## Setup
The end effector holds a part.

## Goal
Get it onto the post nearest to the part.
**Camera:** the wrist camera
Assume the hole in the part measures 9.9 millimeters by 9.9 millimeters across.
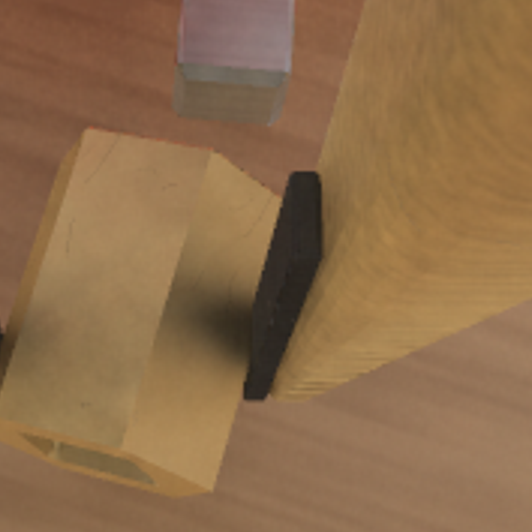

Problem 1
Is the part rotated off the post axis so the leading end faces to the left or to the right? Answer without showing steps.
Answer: right
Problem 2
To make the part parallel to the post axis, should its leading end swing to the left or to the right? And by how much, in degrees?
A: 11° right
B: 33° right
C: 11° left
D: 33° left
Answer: C
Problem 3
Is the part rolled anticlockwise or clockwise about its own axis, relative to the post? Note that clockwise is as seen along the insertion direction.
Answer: anticlockwise
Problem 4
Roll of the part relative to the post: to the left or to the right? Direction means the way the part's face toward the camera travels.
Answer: left
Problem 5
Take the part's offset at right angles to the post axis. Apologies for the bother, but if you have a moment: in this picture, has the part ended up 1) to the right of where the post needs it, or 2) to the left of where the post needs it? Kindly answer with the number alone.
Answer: 2
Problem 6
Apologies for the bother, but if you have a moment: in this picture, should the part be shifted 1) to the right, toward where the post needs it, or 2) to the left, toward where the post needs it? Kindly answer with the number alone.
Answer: 1
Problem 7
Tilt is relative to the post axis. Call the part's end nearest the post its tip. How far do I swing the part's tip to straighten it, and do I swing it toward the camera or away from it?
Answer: 2°, away from the camera
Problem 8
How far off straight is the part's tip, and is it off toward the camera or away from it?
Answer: 2°, toward the camera
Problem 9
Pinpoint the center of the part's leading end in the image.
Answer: [175, 182]
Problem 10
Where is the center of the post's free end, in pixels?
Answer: [228, 102]
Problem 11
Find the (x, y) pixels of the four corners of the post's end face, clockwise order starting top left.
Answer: [183, 77], [280, 86], [270, 126], [179, 118]
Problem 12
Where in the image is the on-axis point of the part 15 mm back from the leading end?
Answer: [122, 351]
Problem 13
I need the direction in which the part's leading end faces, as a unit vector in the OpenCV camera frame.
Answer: [0.29, -0.93, 0.21]
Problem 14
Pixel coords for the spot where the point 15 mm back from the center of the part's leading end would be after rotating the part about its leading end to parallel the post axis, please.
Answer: [159, 356]
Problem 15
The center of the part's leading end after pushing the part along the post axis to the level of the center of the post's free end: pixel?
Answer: [182, 96]
